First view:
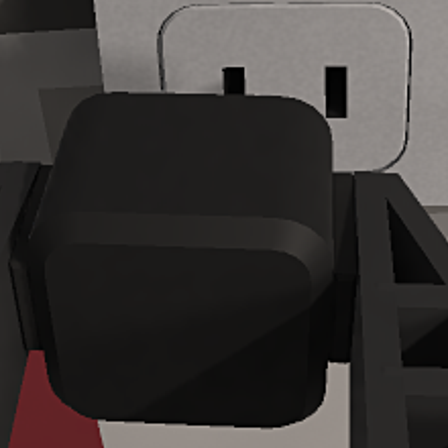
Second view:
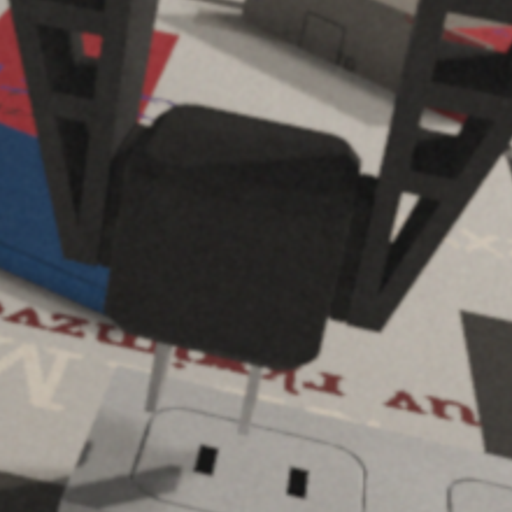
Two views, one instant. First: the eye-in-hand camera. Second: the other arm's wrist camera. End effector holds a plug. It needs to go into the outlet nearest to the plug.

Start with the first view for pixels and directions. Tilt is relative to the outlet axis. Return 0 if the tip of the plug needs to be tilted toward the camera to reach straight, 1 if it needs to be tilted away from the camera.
1
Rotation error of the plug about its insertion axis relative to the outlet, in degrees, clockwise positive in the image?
+2.1
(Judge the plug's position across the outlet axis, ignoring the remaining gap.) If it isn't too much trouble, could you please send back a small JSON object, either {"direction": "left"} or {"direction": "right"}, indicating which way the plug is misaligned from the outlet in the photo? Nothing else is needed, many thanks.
{"direction": "left"}
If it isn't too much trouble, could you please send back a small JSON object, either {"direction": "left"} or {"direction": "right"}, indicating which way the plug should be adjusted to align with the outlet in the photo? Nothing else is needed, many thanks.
{"direction": "right"}
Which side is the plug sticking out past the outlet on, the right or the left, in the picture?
left
